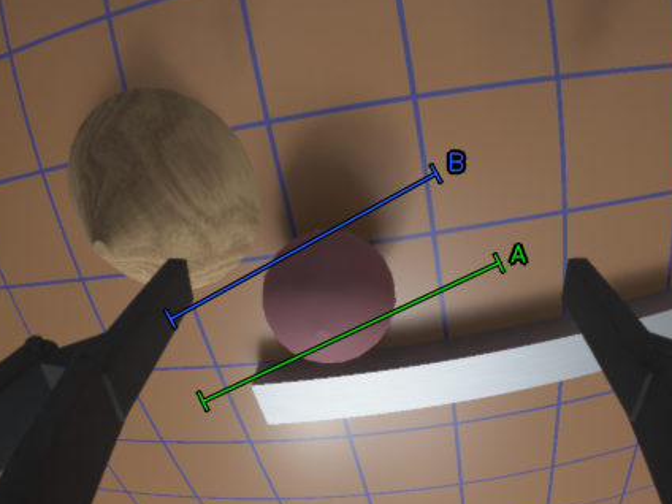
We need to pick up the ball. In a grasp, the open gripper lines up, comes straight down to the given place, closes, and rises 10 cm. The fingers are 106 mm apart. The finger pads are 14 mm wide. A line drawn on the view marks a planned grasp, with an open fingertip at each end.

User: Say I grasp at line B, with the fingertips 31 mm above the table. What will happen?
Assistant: It slips out as the fingers close.
